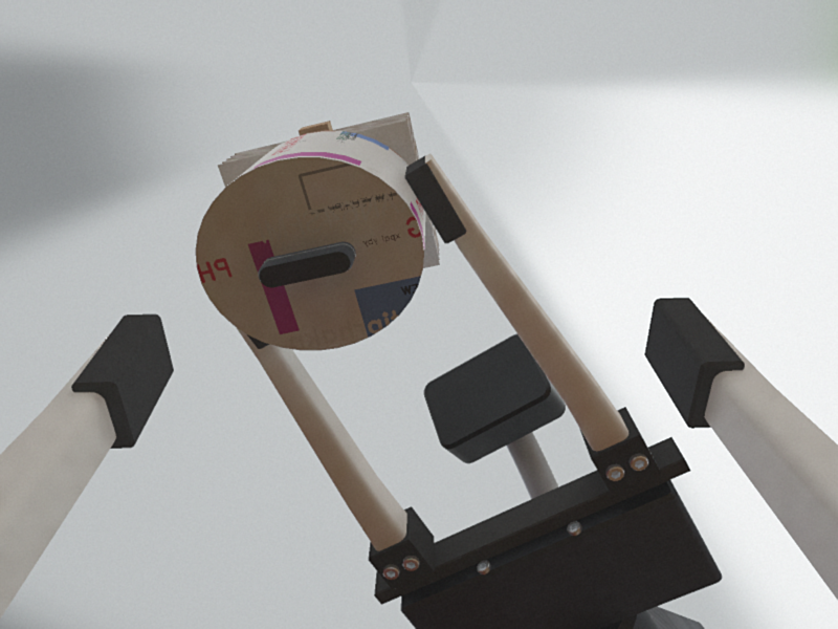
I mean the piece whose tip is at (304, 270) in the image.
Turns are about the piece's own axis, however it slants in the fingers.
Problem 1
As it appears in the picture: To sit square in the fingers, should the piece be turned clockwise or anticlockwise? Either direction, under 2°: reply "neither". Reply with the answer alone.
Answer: anticlockwise

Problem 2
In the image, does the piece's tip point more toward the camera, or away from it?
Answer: toward

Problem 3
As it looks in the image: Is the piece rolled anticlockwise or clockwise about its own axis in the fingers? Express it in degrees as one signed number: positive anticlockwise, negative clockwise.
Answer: -18
